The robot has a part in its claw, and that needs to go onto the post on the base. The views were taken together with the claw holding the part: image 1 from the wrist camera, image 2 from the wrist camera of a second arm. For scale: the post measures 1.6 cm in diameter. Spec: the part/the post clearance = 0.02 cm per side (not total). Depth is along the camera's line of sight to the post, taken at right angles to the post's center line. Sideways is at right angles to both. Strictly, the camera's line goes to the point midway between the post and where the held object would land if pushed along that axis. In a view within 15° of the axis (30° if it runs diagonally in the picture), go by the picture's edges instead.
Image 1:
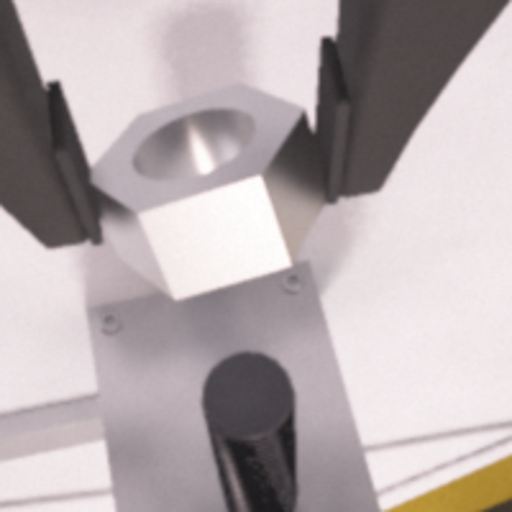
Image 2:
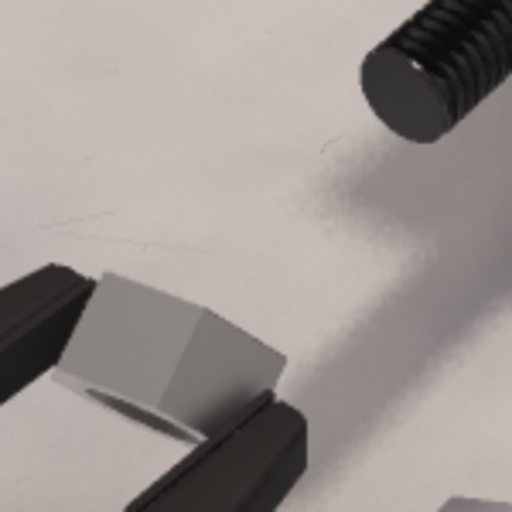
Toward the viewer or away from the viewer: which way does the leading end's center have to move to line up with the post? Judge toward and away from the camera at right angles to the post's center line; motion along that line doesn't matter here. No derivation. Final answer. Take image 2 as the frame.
Toward
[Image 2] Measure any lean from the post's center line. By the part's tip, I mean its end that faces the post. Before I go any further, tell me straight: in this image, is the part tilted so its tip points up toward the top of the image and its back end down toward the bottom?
Yes
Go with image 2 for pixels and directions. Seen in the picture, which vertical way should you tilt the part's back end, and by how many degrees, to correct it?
Up, 23°
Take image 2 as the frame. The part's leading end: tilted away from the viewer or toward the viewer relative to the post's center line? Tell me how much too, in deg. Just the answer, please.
Toward, 17 degrees
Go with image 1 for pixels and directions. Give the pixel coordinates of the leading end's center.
(225, 227)
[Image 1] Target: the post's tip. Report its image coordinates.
(247, 393)
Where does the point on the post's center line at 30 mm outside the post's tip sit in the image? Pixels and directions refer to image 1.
(237, 315)
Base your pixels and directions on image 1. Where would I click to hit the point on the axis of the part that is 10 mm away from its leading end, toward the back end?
(202, 166)
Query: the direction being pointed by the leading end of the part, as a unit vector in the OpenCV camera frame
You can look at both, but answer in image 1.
[0.28, 0.81, 0.51]
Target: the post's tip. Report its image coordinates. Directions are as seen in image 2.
(400, 99)
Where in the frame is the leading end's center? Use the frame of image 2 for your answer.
(190, 320)
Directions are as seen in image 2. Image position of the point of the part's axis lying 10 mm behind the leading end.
(156, 391)
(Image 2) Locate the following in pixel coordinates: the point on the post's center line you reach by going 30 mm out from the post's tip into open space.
(259, 225)
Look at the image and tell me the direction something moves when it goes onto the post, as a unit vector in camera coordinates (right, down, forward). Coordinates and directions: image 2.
[0.61, -0.53, 0.59]
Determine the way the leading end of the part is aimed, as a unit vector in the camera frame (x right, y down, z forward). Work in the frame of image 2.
[0.40, -0.86, 0.31]
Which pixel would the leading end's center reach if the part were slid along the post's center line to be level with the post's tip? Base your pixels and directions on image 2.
(399, 131)
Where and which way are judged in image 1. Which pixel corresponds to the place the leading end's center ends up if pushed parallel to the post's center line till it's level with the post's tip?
(242, 358)
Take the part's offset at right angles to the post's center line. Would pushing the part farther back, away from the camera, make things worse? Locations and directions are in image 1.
Yes
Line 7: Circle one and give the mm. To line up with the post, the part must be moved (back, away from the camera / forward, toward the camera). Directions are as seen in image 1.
Forward, toward the camera, 6.3 mm
